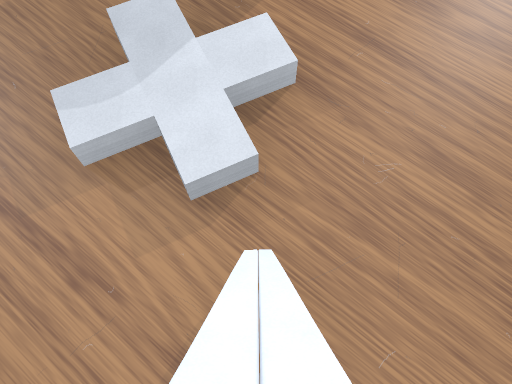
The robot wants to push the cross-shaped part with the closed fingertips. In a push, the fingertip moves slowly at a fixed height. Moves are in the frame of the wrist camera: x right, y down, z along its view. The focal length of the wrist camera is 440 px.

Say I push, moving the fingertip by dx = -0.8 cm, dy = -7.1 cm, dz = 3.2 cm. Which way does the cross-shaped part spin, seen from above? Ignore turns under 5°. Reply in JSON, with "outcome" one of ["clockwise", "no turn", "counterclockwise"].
{"outcome": "counterclockwise"}

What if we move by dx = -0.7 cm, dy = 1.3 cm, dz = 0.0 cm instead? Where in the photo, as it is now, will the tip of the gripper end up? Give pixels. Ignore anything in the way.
[237, 297]

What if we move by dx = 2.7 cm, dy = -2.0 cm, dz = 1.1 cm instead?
[329, 204]

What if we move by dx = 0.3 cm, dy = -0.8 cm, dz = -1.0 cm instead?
[266, 243]

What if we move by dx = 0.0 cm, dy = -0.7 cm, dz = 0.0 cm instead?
[258, 242]

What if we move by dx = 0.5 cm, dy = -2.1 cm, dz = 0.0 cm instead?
[271, 203]
